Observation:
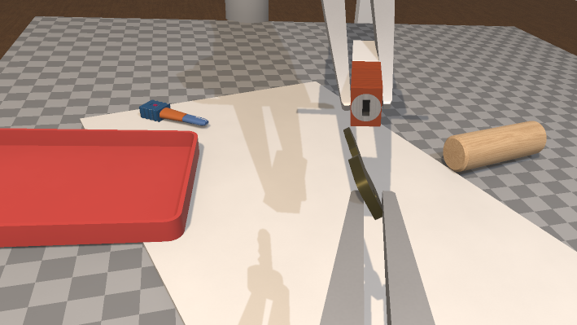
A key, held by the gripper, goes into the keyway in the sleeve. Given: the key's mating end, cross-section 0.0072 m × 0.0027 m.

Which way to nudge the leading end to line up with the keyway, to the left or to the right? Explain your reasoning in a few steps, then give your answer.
Leading end at [347, 130], keyway at [366, 107]
Gap along the axis ≈ 20.7 mm
Pushed straight in, it lands at [348, 107]
Its miss has a component of 17.4 px to the left
Scale that way ≈ 2.26 px/mm
Offset = 17.4 / 2.26 = 7.7 mm
=> Right

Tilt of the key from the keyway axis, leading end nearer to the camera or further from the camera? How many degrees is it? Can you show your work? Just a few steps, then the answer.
Leading end at [347, 130]
30 mm back along its center line: [361, 172]
If it were straight, that would be at [345, 172]
The difference has a component of 0.2 px further from the camera
At about 2.34 px/mm, that's 0.2 / 2.34 = 0.1 mm
Its back end leans asin(0.1 / 30) = 0° that way
=> 0°

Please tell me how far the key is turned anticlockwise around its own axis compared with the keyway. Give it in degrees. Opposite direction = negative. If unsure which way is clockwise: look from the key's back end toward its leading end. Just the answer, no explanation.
24

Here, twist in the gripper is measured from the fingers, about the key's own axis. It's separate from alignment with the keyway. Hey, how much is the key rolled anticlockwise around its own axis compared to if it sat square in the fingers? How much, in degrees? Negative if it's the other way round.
24
